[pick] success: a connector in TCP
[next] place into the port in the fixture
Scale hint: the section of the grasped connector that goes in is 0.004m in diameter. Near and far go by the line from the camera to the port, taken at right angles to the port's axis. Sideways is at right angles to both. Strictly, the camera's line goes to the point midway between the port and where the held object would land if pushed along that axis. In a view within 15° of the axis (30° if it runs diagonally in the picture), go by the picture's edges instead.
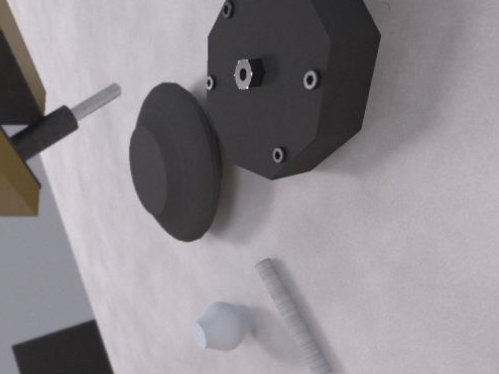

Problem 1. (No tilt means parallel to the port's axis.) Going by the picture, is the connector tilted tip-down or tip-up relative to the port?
tip-up

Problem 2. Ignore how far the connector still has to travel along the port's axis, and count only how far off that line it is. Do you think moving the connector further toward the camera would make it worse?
Yes

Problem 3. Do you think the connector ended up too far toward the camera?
Yes
